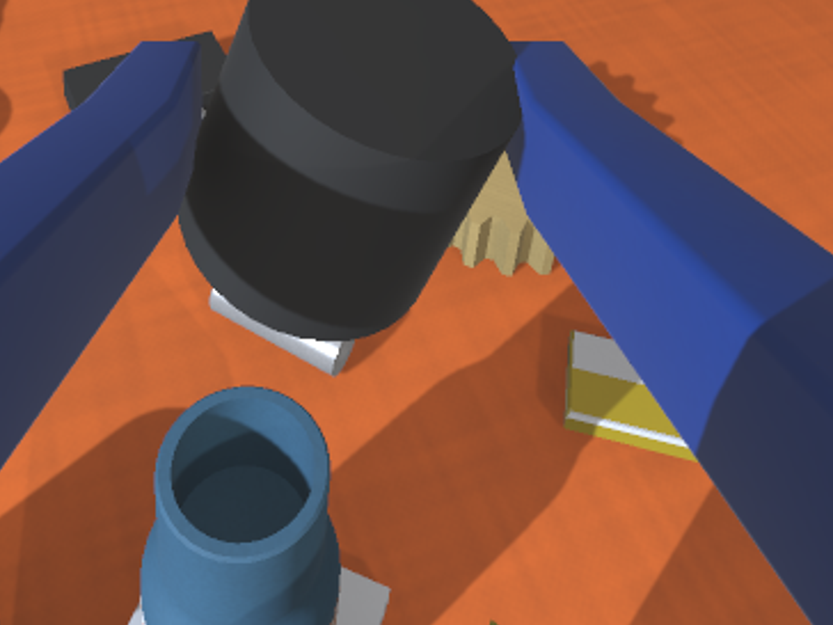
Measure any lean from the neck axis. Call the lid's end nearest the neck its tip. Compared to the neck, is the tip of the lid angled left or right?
Left.

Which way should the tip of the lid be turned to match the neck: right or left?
Right

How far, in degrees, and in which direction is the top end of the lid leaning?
15.7° to the right

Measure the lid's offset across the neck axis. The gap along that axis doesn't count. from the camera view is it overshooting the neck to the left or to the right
to the right

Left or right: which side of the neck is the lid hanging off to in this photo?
right

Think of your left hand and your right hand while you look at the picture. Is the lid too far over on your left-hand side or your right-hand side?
It's too far over on the right-hand side.

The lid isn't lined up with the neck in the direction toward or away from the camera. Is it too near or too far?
Too near

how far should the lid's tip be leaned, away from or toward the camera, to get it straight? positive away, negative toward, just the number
-1.6°

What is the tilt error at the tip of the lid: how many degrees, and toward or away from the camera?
1.6° away from the camera
